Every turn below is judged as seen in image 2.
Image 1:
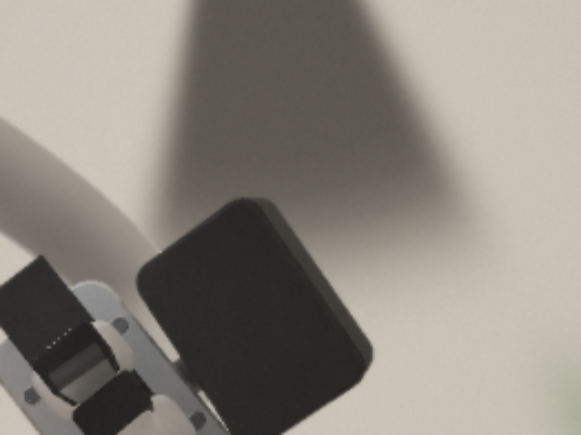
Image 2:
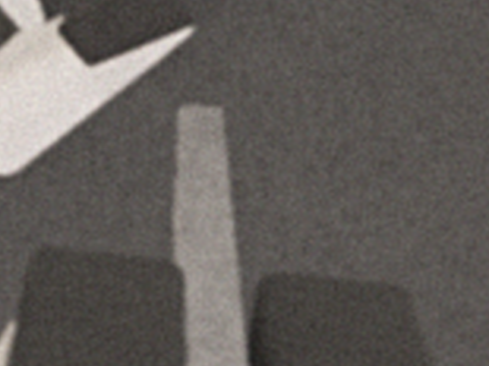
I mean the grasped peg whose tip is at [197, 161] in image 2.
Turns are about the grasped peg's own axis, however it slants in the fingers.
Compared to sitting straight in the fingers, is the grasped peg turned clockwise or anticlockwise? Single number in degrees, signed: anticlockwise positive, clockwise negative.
+4
